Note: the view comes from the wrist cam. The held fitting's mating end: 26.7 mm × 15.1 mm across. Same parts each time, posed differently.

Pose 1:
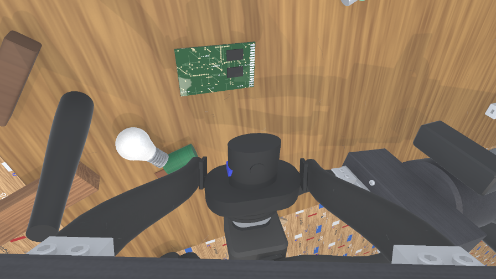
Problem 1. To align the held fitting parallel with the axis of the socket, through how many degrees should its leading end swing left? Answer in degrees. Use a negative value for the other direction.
0
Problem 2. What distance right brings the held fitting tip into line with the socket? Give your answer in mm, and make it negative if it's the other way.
0.1
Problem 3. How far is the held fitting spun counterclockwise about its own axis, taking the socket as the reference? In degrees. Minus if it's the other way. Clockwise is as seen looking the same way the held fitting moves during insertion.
0
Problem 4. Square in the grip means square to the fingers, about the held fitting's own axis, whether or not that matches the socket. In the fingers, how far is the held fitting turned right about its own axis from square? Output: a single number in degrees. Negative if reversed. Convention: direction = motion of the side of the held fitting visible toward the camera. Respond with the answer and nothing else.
14
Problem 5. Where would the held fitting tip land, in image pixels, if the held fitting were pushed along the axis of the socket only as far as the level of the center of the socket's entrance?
(251, 219)

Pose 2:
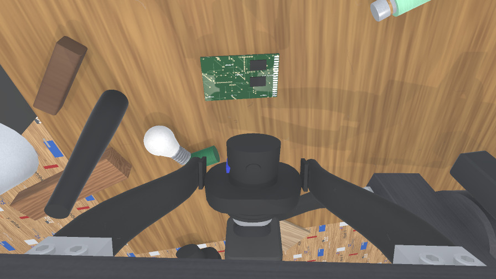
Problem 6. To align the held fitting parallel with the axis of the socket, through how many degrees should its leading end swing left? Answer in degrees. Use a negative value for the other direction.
0
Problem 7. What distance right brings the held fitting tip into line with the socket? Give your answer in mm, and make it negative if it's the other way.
0.0
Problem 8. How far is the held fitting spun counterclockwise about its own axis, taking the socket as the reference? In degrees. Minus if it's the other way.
0
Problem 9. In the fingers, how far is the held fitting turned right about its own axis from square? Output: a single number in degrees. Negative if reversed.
1
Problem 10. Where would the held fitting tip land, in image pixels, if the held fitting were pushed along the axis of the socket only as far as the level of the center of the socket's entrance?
(252, 227)

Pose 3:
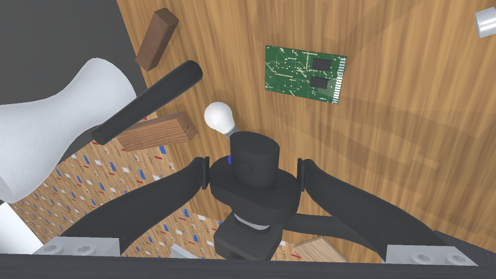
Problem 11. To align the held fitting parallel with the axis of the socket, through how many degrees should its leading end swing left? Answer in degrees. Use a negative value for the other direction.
0
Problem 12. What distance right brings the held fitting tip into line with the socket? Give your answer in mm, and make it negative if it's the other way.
0.0
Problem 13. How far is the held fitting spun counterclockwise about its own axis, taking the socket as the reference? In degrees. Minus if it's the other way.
0
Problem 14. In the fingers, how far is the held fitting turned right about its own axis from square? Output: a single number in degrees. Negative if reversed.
-29
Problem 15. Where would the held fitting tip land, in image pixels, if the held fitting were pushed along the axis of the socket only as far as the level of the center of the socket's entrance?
(252, 221)

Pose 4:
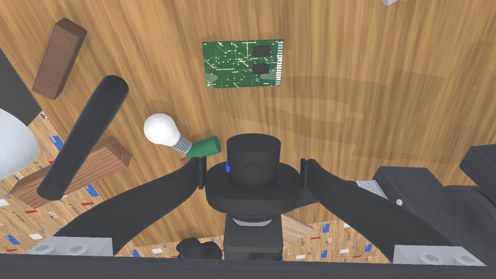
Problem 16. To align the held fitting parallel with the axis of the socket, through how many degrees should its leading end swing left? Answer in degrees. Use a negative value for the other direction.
0
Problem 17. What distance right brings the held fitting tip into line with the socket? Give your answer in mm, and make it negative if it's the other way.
0.0
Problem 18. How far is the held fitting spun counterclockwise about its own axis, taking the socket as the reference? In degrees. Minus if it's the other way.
0
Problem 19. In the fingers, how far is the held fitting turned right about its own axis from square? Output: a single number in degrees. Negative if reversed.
0
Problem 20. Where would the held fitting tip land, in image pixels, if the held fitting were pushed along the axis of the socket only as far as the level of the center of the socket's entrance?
(252, 217)

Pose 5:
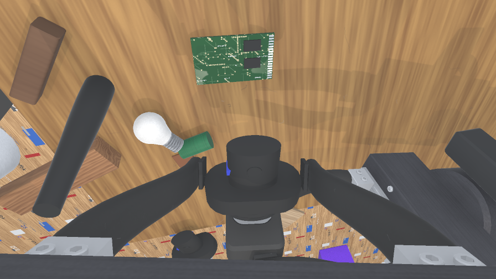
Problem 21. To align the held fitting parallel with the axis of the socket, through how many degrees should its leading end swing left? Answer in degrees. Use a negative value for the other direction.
0
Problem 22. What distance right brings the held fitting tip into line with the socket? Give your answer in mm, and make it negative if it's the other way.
0.0
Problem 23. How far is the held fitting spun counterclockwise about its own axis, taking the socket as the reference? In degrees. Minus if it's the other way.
0
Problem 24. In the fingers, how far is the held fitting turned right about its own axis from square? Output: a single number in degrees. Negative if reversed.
5
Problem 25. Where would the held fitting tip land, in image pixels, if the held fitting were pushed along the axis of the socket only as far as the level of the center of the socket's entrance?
(252, 214)

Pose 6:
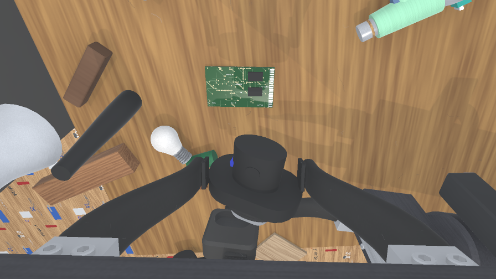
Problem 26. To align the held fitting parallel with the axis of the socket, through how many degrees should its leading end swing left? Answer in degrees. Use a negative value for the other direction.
-4
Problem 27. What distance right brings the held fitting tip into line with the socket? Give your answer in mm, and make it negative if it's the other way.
-12.3
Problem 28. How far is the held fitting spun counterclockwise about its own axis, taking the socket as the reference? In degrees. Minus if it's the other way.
-13
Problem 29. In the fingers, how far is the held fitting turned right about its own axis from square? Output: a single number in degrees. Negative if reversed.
-20
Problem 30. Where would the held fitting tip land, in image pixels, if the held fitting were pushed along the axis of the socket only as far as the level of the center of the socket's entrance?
(249, 230)

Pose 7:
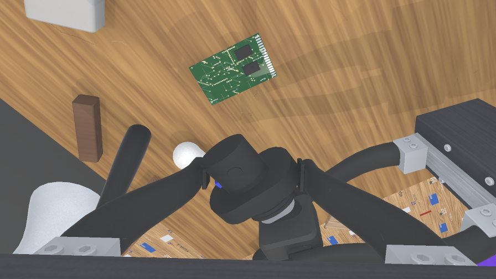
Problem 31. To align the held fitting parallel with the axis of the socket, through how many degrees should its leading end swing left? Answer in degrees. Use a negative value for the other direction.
10
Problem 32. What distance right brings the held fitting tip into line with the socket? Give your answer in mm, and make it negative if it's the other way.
2.4
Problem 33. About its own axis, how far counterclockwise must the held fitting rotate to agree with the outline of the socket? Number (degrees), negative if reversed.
-10
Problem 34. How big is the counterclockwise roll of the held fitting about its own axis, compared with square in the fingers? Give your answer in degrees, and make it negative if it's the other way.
12
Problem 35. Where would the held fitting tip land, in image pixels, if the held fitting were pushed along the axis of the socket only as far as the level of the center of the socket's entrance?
(278, 212)

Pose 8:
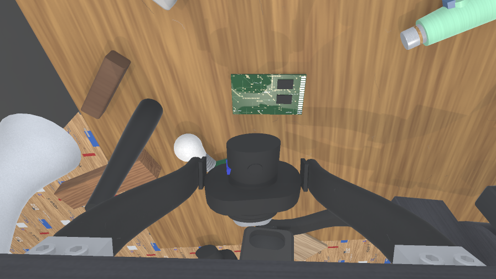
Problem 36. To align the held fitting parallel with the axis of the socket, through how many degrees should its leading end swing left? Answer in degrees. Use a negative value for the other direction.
0
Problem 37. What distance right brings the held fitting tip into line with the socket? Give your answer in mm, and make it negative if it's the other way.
10.9
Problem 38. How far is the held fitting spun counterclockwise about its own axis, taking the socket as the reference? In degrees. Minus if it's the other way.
13
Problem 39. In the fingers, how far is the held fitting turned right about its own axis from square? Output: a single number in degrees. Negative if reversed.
7
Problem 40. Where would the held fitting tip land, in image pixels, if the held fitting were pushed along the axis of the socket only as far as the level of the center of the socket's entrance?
(251, 241)
